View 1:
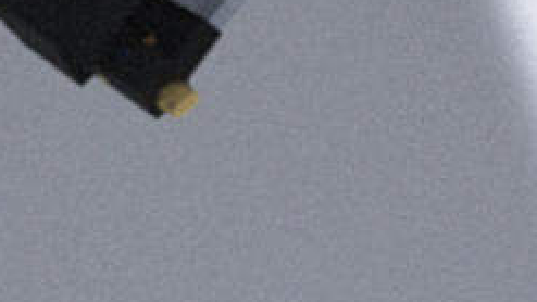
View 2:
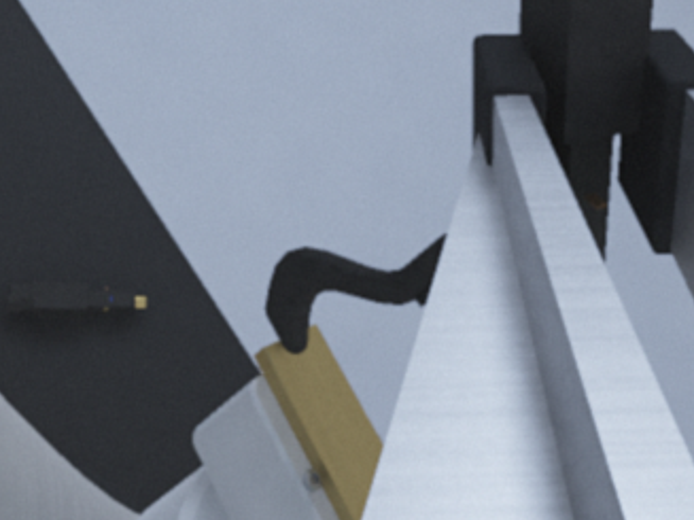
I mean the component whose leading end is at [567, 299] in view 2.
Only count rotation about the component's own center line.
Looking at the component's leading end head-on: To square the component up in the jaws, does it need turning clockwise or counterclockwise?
counterclockwise
